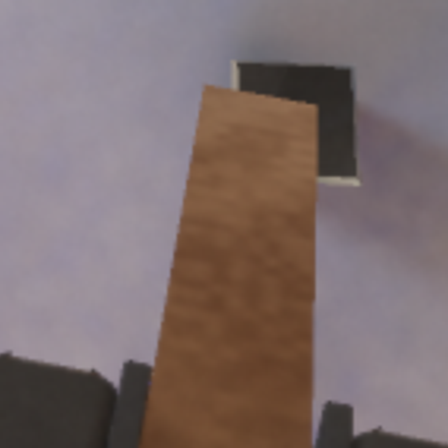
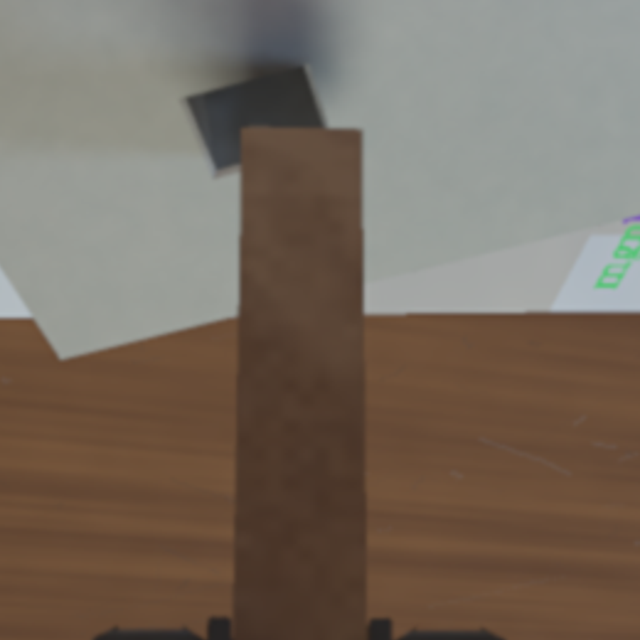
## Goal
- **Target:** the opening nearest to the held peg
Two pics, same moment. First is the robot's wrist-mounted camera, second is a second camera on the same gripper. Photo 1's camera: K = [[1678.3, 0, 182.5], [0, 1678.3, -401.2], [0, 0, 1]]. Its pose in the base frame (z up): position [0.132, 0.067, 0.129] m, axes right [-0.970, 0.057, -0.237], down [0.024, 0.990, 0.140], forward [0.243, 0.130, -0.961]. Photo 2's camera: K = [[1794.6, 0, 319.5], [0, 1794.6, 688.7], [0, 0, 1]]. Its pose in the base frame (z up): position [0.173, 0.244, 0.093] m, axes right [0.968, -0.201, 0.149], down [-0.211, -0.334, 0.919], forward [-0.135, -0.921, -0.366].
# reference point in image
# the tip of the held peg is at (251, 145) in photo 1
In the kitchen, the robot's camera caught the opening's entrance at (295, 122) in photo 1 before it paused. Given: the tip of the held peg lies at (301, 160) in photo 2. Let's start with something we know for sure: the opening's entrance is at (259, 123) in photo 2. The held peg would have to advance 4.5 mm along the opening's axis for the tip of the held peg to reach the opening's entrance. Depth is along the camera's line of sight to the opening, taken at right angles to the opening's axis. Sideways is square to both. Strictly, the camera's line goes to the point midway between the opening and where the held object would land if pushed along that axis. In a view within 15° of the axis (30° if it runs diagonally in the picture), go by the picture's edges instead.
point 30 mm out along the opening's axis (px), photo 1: (217, 321)
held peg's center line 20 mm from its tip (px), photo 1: (238, 274)
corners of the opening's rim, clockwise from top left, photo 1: (236, 64), (350, 69), (355, 180), (242, 173)
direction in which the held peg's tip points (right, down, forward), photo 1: [0.09, -0.13, 0.99]
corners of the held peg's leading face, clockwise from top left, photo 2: (249, 127), (354, 128), (351, 191), (251, 190)
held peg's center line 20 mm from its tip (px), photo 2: (300, 384)
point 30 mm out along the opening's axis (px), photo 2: (314, 449)
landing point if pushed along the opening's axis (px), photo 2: (293, 114)
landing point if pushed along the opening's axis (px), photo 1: (262, 121)
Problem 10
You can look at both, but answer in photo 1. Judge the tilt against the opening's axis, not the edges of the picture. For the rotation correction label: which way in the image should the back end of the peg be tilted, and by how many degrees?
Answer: Left, 8°
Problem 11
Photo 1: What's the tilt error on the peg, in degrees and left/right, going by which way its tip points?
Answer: 8° left
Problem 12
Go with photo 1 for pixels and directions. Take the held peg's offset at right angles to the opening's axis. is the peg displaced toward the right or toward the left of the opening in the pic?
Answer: toward the left
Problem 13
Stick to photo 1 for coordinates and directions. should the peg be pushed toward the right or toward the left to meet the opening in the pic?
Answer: toward the right
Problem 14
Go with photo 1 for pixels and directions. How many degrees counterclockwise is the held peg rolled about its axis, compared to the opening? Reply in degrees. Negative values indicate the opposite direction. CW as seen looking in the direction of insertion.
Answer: -12
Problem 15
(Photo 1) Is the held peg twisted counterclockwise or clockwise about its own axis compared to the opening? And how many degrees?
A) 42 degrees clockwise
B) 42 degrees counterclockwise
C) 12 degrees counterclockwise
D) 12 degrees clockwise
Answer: D
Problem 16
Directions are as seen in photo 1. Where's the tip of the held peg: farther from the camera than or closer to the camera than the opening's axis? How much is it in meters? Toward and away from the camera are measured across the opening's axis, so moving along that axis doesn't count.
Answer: 0.0012 m farther
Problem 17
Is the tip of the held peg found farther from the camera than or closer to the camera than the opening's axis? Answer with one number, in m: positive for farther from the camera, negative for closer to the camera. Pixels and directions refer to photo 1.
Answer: 0.0012
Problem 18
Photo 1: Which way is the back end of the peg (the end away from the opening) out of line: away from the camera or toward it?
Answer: Toward it
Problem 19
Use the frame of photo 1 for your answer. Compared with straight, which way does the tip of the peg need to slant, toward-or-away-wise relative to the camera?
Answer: Toward the camera
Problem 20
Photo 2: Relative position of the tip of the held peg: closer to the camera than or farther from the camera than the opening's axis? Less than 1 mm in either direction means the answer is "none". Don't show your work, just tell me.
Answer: none
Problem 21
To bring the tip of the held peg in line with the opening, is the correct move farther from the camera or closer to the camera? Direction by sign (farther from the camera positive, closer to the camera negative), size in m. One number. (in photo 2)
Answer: 0.0003
